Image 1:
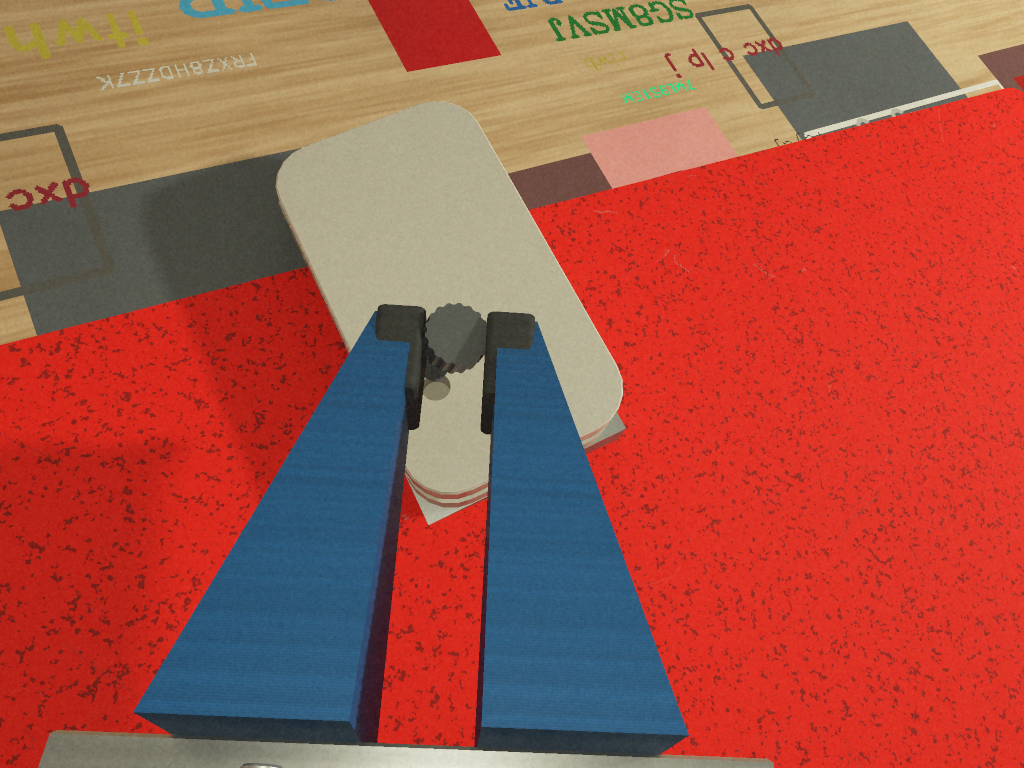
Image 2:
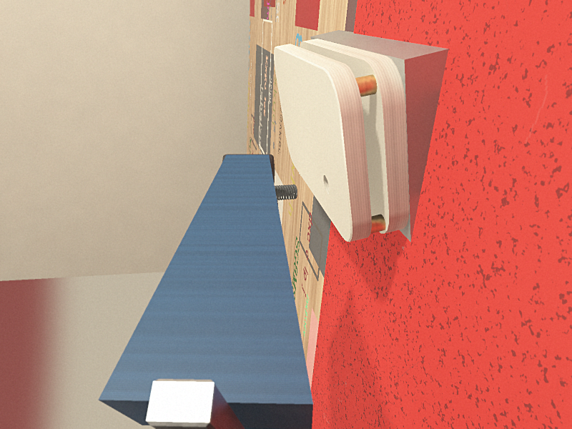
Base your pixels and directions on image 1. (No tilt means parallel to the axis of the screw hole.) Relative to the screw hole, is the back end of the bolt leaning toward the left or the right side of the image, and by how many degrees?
Toward the right side, 14 degrees

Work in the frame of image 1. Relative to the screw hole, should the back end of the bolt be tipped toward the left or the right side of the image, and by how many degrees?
Toward the left side, 14 degrees

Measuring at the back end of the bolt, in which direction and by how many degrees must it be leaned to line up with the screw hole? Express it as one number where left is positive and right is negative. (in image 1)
+14°

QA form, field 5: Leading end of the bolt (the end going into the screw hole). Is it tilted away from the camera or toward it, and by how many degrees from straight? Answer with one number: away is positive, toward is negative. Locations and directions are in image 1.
2°

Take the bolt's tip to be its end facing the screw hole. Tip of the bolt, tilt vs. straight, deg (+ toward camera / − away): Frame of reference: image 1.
-2°

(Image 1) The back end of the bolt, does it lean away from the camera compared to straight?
No
